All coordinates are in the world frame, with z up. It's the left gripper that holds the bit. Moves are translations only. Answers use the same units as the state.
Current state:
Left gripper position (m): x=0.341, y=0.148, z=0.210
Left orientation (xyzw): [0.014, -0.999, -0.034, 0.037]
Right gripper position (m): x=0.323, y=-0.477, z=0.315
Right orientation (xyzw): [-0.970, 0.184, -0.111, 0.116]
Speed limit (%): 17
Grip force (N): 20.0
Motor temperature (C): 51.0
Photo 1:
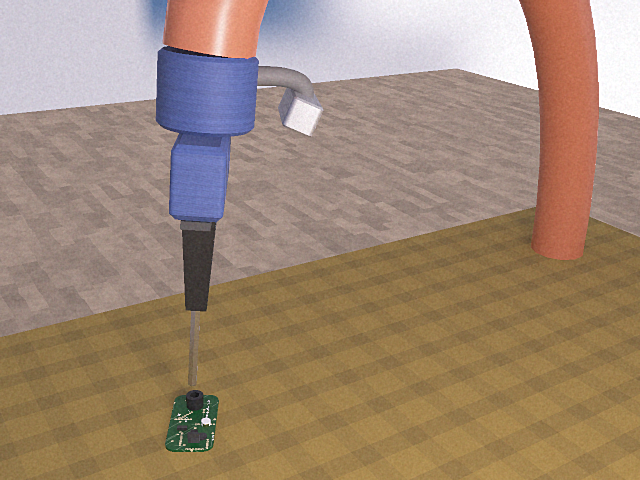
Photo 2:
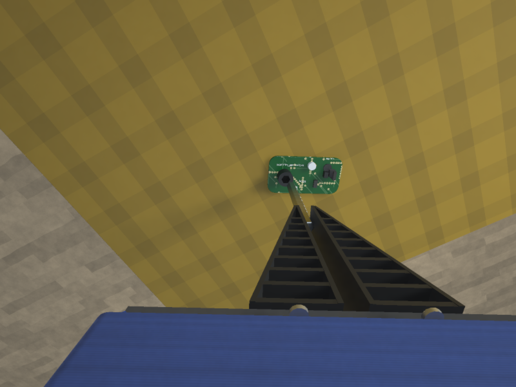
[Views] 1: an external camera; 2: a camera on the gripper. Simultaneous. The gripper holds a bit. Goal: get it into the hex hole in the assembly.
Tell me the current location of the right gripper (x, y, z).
x=0.323, y=-0.477, z=0.315

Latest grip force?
20.0 N
